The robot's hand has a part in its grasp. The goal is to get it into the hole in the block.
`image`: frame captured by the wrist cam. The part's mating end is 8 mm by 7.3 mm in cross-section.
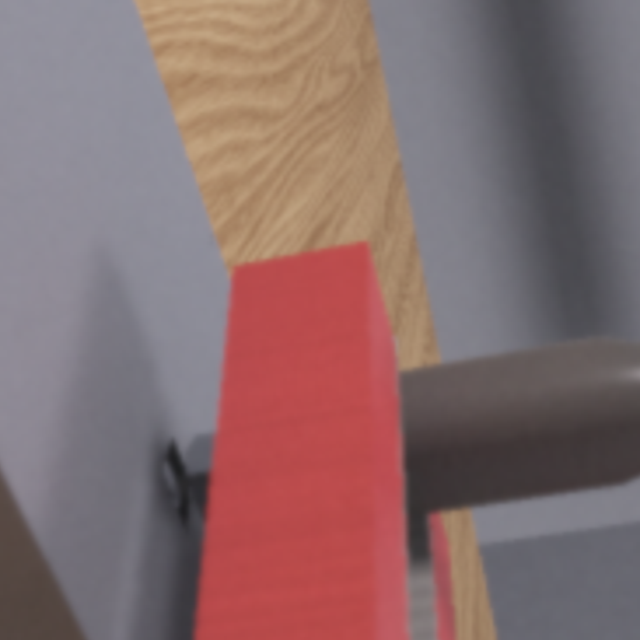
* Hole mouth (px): [178, 480]
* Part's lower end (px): [197, 477]
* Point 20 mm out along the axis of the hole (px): [361, 451]
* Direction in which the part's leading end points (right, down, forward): [-0.97, 0.18, 0.19]
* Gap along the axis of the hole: 2 mm
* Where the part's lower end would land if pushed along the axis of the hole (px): [178, 480]
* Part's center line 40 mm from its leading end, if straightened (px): [574, 416]
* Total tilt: 0 deg
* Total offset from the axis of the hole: 0 mm
